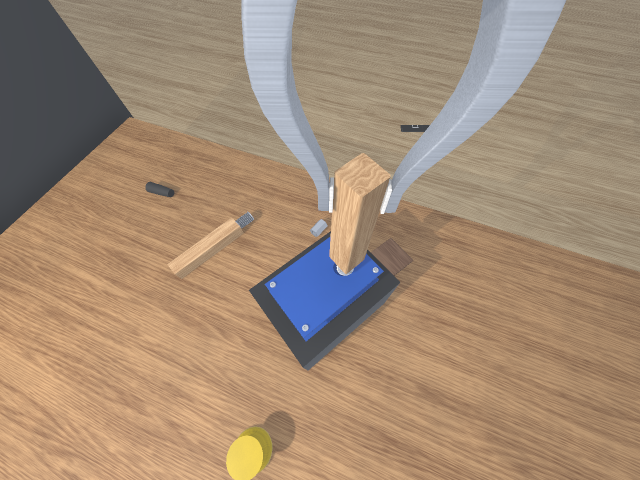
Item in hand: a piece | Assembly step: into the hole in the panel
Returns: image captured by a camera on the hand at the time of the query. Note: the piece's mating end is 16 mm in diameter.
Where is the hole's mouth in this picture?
(341, 267)
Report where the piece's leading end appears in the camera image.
(344, 267)
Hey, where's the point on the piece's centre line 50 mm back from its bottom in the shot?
(349, 243)
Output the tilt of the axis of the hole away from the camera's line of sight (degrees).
22 deg
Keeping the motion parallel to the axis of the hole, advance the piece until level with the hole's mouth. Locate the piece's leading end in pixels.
(344, 270)
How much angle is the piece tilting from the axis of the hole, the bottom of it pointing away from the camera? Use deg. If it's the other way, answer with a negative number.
+1
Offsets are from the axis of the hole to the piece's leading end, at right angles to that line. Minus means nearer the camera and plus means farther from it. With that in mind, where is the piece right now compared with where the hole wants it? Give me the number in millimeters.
-2.4 mm
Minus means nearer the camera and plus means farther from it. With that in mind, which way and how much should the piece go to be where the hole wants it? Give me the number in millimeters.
+2.4 mm
